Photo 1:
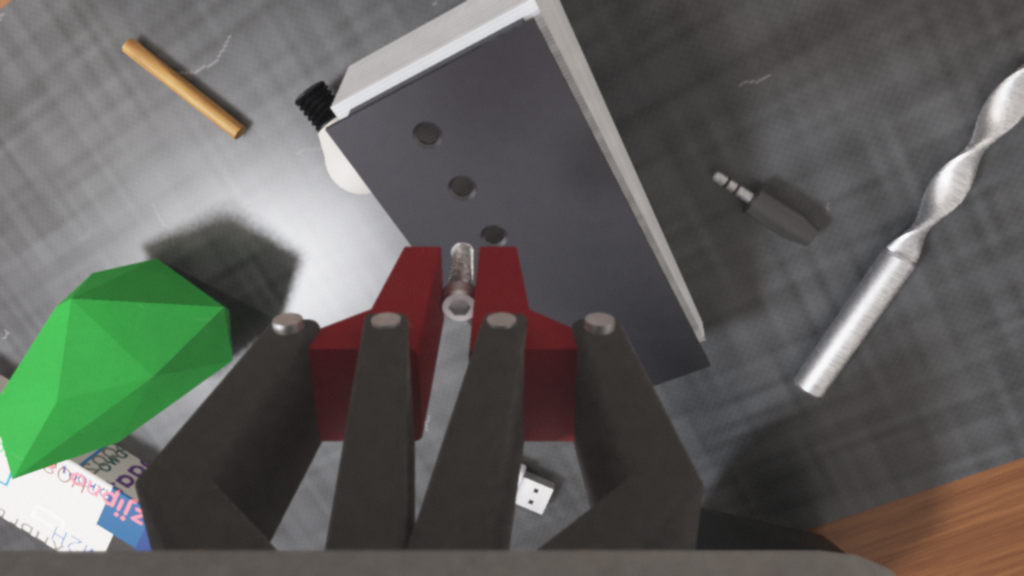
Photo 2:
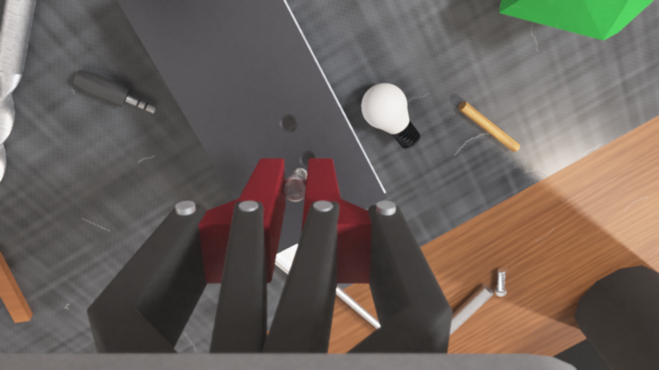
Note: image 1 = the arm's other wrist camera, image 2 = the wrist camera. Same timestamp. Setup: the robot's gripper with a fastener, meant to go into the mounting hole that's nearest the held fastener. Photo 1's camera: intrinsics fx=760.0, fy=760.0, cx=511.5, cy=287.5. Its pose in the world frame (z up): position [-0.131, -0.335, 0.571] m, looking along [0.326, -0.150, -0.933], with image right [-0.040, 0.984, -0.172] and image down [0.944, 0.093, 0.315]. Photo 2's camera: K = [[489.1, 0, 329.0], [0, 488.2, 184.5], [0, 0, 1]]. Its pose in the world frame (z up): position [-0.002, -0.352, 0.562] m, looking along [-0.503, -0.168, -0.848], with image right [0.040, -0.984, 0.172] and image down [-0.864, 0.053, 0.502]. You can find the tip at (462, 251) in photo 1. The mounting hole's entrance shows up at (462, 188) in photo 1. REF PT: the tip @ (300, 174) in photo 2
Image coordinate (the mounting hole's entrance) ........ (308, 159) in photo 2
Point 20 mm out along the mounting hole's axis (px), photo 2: (306, 167)
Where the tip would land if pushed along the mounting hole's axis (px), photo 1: (468, 184)
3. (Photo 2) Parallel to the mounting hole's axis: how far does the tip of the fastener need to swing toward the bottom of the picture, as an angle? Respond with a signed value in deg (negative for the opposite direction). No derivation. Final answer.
2
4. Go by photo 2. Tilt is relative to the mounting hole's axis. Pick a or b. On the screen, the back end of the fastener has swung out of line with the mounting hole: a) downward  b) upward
a
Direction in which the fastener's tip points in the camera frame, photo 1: [-0.02, -0.58, 0.82]
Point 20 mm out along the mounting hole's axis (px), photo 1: (457, 232)
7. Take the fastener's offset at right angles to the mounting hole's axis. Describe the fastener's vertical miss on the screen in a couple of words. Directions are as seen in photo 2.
Too far down
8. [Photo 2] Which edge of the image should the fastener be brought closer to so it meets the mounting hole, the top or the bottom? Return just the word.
top
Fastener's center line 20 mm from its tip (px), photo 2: (295, 189)
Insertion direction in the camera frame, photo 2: [0.00, -0.20, 0.98]
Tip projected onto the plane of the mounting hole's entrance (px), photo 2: (304, 162)
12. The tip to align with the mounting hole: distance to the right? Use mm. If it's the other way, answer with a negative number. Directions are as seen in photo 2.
1.6
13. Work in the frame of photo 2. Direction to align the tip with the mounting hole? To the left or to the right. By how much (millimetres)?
Right, 1.6 mm
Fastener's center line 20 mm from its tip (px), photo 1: (459, 305)
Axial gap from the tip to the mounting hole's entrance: 28.9 mm
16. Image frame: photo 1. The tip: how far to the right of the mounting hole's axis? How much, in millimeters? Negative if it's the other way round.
1.4
